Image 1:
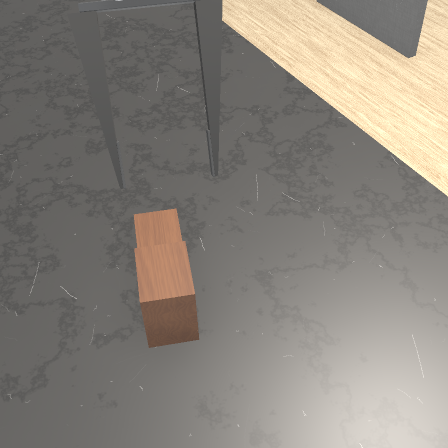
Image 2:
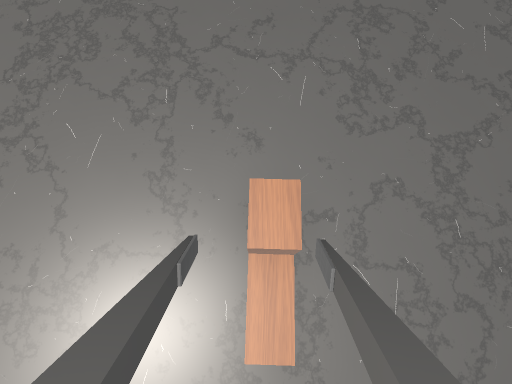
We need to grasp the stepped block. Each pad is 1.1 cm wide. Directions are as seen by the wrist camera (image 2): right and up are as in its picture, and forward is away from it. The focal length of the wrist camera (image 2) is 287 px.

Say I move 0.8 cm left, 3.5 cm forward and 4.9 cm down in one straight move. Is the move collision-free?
Yes
